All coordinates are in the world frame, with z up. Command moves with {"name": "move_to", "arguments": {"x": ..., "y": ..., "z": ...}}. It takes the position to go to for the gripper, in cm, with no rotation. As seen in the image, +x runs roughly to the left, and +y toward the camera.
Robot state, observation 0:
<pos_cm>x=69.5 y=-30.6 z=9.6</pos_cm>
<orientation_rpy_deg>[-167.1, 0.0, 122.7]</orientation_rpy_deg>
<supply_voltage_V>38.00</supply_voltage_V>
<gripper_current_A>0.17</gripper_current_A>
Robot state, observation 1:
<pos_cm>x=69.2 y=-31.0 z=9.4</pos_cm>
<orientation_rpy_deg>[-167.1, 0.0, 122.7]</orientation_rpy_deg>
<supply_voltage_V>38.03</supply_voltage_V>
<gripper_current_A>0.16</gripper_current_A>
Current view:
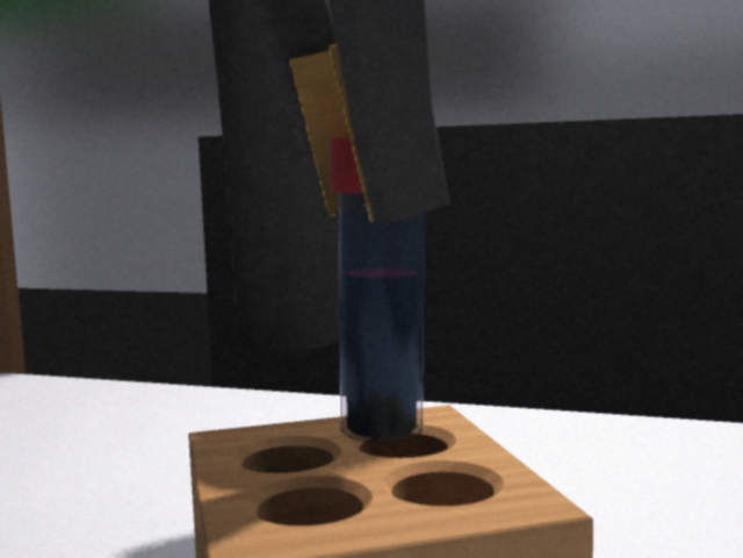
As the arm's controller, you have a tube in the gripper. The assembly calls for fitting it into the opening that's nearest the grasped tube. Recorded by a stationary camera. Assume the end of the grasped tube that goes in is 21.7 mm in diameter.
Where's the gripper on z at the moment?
9.4 cm

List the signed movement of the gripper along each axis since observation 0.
x=-0.3 y=-0.4 z=-0.2

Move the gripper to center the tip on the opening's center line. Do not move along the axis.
{"name": "move_to", "arguments": {"x": 68.6, "y": -30.5, "z": 9.4}}
